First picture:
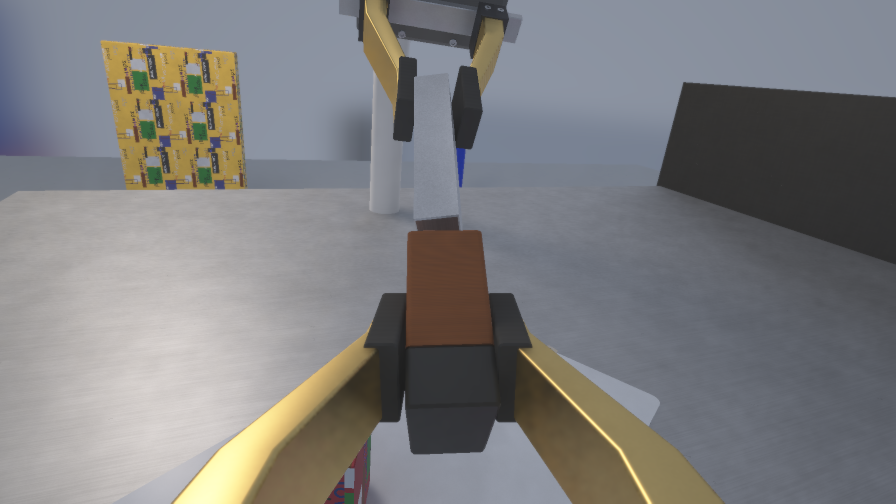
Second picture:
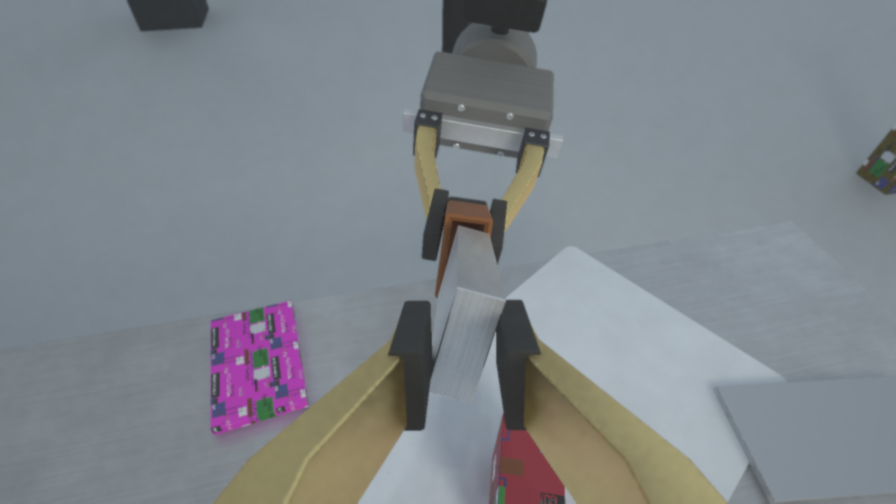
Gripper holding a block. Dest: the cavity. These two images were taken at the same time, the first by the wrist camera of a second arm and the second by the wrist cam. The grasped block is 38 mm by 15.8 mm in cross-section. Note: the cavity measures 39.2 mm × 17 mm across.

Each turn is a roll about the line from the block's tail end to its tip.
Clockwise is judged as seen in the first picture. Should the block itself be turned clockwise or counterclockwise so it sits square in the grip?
clockwise

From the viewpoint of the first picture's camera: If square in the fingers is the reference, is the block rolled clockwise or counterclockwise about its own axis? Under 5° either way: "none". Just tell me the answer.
counterclockwise
